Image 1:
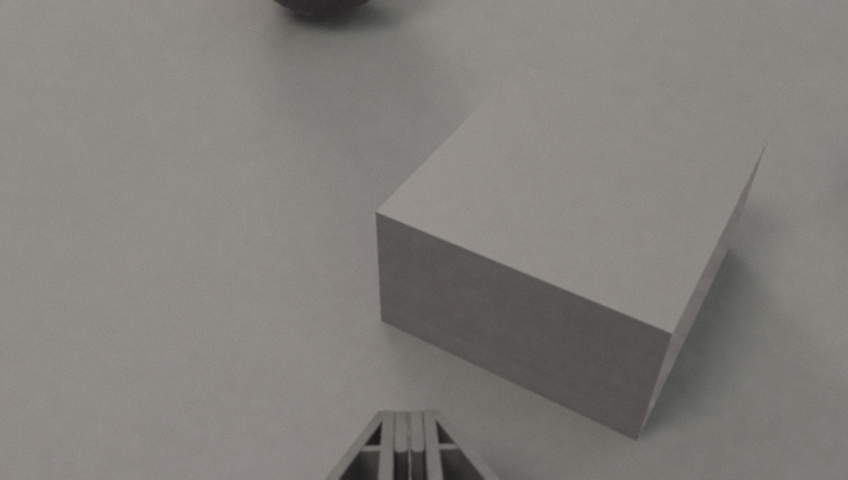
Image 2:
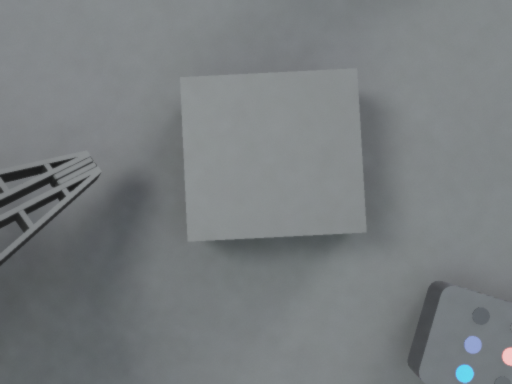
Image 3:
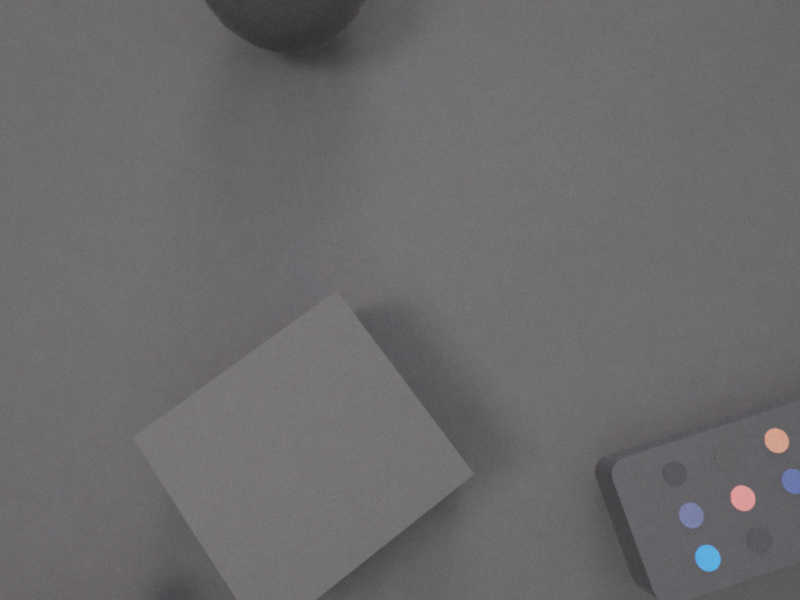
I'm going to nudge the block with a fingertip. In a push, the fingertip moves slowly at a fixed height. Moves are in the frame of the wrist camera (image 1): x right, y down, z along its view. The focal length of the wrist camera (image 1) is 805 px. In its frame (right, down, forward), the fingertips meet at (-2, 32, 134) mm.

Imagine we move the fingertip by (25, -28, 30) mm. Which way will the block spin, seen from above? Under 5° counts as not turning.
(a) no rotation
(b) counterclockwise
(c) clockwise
a

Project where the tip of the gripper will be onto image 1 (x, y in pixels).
(535, 261)

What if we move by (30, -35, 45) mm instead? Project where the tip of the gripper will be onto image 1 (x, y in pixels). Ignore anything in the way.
(547, 228)

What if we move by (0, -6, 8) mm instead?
(410, 387)

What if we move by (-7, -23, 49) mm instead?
(383, 281)

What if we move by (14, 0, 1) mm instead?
(489, 432)
